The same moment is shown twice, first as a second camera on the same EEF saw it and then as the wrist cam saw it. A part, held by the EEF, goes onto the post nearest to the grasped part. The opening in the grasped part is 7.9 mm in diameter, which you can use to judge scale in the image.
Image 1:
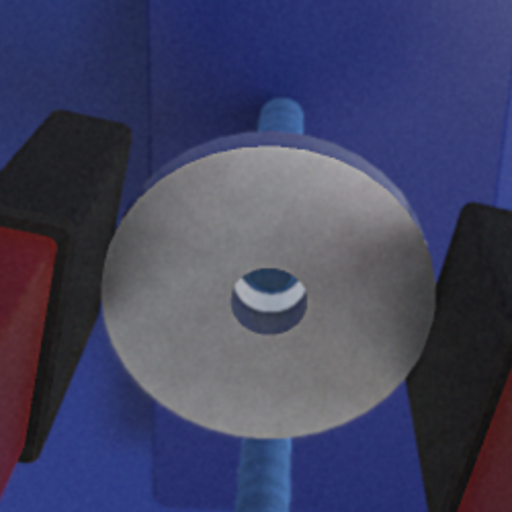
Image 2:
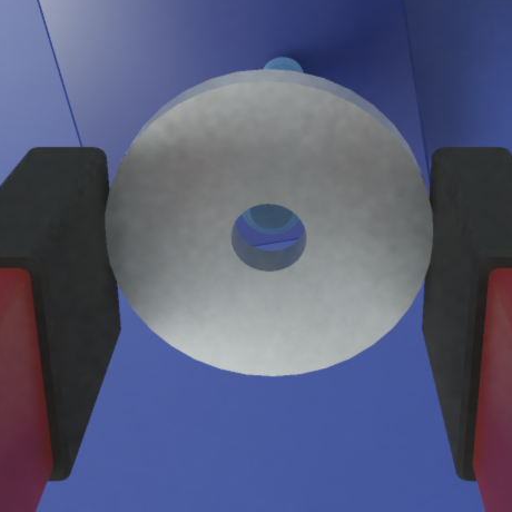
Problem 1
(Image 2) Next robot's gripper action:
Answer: It's lined up and straight, so push it straight on.
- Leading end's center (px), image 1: (270, 279)
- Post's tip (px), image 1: (270, 271)
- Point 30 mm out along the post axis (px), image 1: (256, 467)
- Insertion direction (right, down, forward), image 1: [0.00, -0.33, 0.94]
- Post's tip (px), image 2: (271, 210)
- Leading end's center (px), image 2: (270, 218)
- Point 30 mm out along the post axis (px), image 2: (256, 383)
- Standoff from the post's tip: 1.9 mm
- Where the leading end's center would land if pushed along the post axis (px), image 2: (271, 211)
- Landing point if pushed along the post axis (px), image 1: (270, 271)
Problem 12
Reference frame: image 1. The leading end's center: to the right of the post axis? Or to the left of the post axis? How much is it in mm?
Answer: 0.0 mm
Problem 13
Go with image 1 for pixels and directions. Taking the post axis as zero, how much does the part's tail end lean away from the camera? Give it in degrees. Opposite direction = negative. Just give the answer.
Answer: 0
